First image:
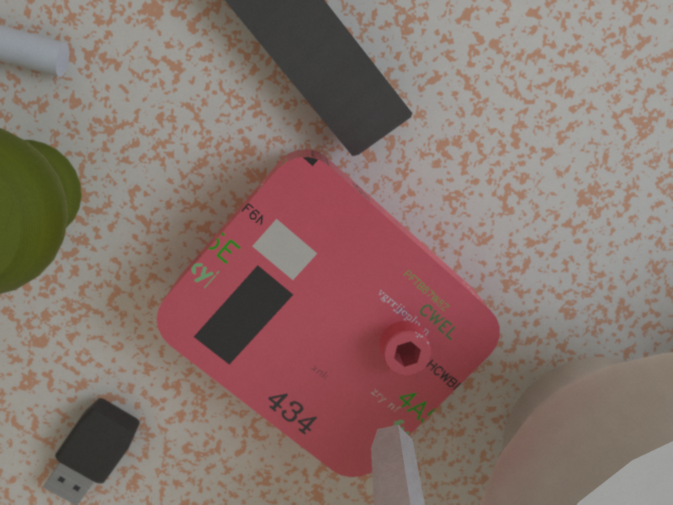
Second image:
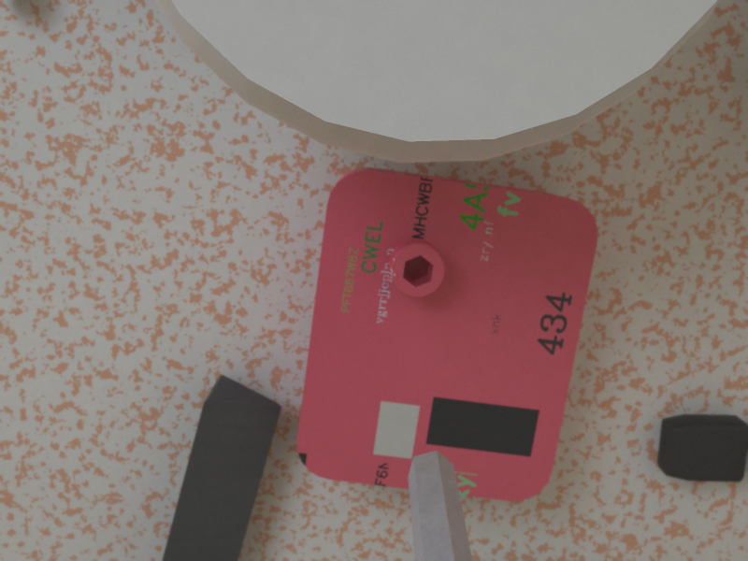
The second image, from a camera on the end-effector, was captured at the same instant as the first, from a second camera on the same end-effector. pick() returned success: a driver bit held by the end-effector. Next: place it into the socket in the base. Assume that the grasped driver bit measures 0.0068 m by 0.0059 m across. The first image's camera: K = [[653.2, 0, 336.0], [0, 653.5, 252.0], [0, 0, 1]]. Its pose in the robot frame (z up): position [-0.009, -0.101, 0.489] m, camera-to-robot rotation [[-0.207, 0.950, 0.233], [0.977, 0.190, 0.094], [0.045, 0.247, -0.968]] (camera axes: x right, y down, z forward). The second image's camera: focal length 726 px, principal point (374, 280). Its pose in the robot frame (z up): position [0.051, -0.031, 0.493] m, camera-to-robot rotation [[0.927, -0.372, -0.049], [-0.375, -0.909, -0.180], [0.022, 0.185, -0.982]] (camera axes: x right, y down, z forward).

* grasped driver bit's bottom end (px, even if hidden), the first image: (391, 442)
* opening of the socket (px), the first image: (407, 354)
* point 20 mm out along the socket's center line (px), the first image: (420, 388)
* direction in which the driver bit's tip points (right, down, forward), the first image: [0.03, -0.17, 0.98]
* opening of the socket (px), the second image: (418, 271)
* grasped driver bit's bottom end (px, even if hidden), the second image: (430, 469)
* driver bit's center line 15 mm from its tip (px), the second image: (439, 534)
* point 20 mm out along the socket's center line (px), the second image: (426, 288)
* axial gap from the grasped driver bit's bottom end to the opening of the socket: 6.44 cm
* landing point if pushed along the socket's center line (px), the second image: (402, 346)
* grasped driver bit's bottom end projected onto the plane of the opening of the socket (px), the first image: (359, 309)
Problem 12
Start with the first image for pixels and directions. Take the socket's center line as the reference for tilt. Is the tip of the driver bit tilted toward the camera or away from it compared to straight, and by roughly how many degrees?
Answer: Away from the camera, 5.3°
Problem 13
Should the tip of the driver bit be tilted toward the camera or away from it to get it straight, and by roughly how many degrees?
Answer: Toward the camera, 5.3°
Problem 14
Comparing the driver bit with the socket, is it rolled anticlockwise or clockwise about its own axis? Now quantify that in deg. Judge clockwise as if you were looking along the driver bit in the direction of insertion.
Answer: clockwise, 4.8°
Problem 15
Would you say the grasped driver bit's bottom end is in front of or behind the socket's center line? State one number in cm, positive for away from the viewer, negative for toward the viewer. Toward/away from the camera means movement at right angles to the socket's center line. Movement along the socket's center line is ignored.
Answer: -1.57
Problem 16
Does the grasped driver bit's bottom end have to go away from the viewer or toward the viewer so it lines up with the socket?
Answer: away
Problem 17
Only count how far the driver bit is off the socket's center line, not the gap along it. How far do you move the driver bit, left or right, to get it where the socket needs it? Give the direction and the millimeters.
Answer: 8.3 mm right
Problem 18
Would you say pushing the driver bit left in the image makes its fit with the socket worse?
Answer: Yes
